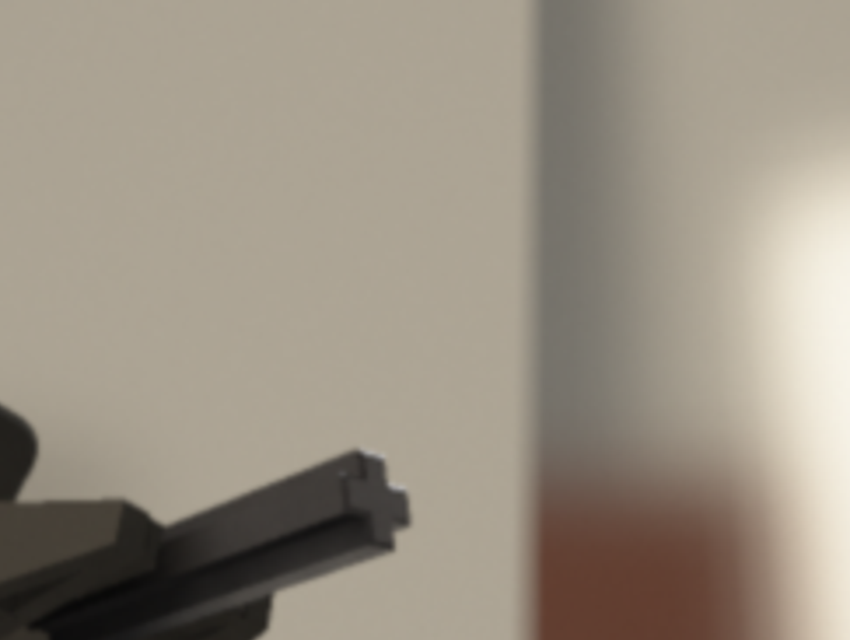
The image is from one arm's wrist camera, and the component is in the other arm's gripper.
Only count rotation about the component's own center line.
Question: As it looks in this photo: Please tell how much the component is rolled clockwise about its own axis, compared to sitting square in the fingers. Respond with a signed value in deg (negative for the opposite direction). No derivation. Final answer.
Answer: -19
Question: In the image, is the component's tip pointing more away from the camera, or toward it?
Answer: toward
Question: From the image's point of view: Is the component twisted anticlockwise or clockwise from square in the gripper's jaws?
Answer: anticlockwise
